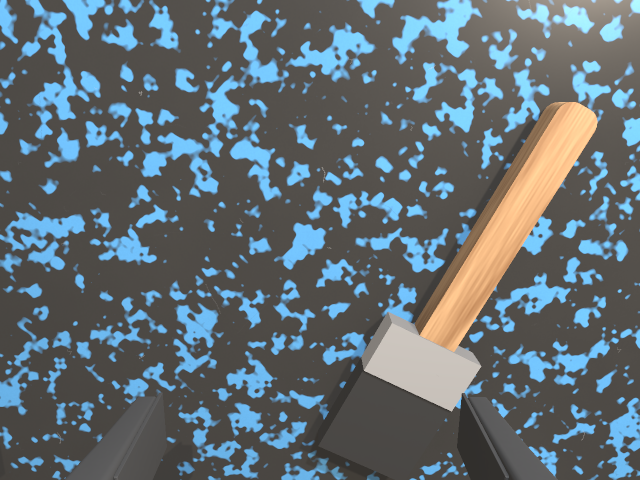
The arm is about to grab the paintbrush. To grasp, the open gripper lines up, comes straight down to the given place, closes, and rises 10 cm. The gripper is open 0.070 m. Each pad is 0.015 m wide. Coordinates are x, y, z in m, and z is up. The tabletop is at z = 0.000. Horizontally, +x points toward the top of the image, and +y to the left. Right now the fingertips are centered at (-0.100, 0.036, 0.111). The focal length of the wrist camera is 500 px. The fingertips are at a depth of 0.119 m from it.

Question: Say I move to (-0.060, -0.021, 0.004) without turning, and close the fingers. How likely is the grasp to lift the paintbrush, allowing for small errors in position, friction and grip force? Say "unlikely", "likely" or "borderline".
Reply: unlikely

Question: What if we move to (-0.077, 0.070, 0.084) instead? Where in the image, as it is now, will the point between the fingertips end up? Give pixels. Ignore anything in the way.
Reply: (190, 290)

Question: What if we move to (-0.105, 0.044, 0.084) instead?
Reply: (283, 379)

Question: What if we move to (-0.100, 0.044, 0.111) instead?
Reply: (277, 420)

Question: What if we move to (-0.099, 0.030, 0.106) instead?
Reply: (336, 401)

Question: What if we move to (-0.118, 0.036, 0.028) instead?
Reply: (313, 335)

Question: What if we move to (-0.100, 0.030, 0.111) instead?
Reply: (335, 420)

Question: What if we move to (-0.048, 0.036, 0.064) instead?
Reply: (312, 175)

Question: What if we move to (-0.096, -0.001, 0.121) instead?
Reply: (481, 426)
